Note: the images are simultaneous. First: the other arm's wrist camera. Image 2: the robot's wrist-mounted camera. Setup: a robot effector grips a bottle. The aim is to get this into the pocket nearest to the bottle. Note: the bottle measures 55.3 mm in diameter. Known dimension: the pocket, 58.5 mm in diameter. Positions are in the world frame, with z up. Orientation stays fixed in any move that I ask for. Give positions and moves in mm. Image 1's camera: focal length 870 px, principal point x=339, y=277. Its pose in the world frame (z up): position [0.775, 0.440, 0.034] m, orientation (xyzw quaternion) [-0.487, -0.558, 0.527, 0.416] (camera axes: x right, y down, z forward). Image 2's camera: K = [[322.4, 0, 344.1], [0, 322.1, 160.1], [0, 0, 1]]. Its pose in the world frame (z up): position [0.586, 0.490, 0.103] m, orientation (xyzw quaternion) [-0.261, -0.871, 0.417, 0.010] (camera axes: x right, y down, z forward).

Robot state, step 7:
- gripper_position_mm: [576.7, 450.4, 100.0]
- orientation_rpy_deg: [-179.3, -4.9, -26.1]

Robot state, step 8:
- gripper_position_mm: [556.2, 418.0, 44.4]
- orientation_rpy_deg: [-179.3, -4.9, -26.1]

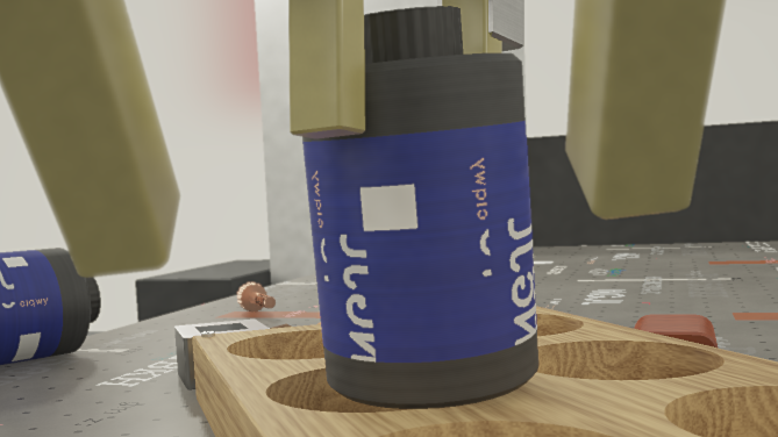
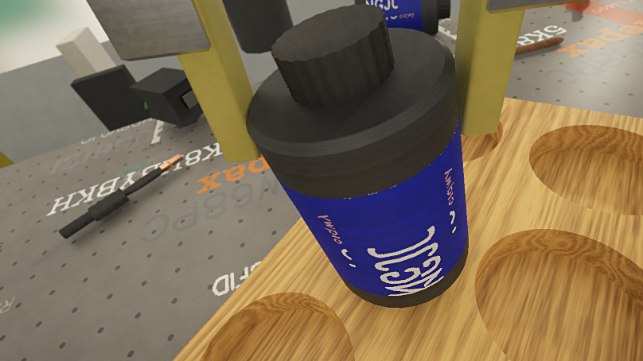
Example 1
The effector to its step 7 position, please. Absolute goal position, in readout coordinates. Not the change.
[576.7, 450.4, 100.0]
